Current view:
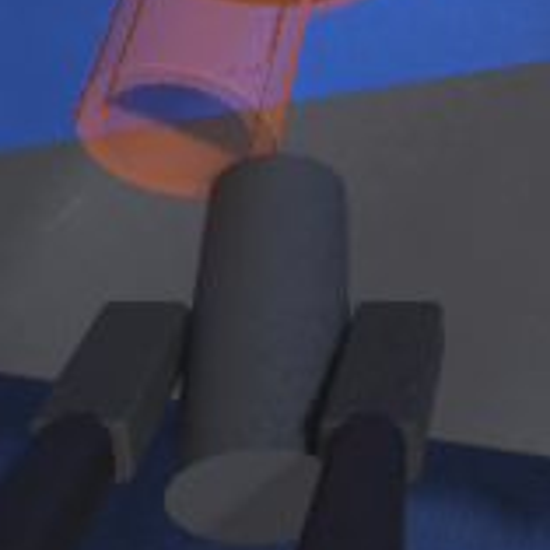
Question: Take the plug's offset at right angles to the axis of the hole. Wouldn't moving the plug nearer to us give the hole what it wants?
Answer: Yes

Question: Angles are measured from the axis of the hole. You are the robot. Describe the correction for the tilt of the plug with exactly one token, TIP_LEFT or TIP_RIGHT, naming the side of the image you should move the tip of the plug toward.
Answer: TIP_RIGHT

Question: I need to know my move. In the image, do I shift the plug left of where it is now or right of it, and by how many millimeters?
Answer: Left of it, 14.3 mm

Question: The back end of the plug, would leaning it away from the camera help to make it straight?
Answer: Yes
